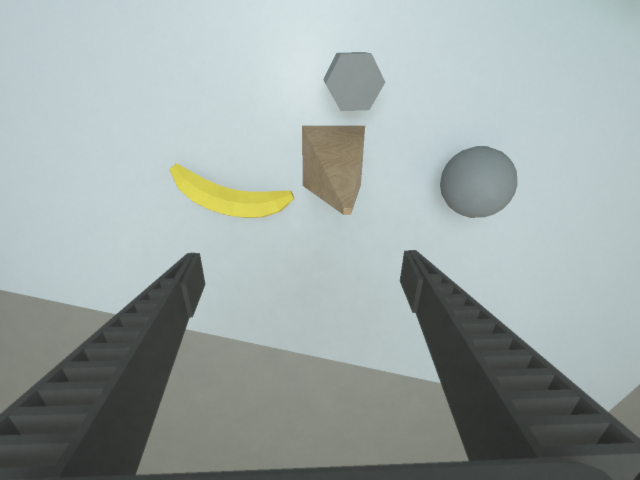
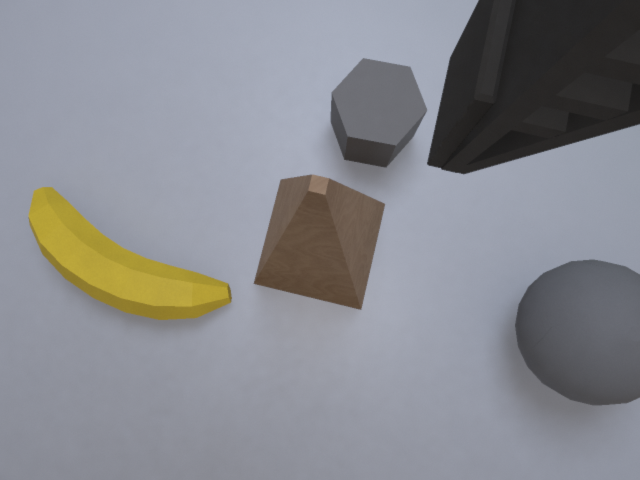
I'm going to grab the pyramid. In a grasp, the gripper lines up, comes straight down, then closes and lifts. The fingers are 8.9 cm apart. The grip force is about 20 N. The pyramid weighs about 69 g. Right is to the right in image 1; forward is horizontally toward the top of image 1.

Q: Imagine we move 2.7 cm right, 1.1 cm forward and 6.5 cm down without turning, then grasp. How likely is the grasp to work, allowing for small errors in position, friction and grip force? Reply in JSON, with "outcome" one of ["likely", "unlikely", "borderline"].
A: {"outcome": "borderline"}
